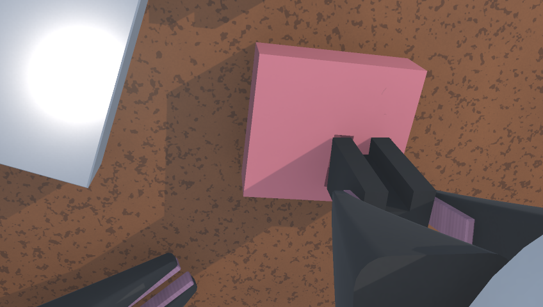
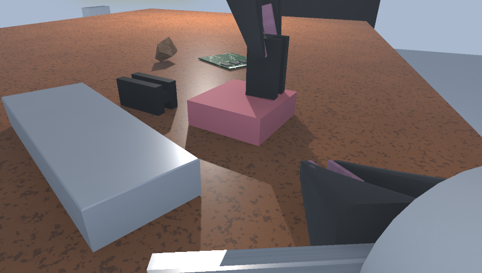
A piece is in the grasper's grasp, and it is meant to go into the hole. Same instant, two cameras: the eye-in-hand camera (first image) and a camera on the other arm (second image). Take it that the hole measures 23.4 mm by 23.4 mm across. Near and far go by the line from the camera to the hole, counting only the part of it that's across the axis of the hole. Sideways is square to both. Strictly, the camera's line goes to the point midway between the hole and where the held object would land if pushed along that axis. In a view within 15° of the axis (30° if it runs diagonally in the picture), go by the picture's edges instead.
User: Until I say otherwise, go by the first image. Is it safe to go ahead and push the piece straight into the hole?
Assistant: Not yet. Turn the piece 4° clockwise, as seen from its rear end. Then push it straight in.

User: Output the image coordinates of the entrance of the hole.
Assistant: [357, 163]

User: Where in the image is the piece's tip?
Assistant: [357, 163]

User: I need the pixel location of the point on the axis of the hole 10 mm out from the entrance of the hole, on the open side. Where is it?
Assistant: [364, 175]

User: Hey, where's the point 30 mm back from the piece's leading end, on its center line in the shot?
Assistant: [382, 203]

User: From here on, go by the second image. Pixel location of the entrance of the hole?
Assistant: [265, 93]

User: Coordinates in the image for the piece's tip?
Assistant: [265, 93]

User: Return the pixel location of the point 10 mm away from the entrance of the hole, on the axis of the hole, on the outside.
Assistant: [266, 80]

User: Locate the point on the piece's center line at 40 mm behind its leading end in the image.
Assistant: [268, 38]

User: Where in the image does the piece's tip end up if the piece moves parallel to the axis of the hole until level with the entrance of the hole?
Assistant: [265, 93]

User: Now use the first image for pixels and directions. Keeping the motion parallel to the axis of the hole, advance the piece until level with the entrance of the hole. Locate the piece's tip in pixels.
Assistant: [357, 163]
